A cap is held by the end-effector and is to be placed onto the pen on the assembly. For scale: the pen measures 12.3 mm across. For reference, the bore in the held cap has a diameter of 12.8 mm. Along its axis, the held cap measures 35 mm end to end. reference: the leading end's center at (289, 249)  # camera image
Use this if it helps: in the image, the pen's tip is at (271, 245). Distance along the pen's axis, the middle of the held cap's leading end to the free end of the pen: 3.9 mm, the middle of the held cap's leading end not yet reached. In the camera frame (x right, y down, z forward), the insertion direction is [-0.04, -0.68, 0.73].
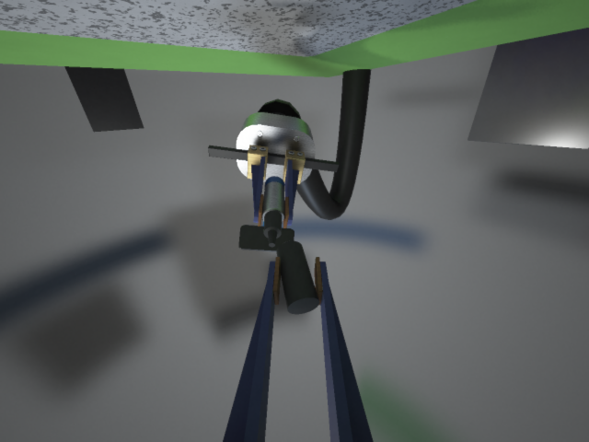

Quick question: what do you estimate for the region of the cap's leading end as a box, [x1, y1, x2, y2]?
[276, 240, 302, 257]
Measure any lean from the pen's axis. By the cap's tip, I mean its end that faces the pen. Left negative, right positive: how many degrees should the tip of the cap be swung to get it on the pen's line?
10°
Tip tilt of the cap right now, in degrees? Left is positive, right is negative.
+10°
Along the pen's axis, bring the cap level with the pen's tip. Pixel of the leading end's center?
(289, 244)
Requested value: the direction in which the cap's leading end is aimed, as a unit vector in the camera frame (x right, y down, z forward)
[-0.21, -0.67, 0.72]
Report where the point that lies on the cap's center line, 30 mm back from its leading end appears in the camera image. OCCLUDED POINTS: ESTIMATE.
(301, 296)
